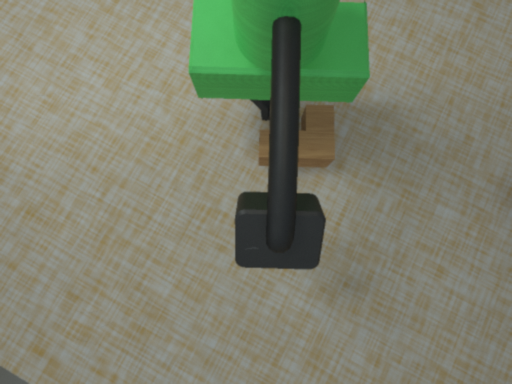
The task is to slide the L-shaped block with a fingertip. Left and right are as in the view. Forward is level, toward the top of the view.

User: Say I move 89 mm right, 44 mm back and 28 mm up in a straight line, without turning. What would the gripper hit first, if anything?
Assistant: The L-shaped block
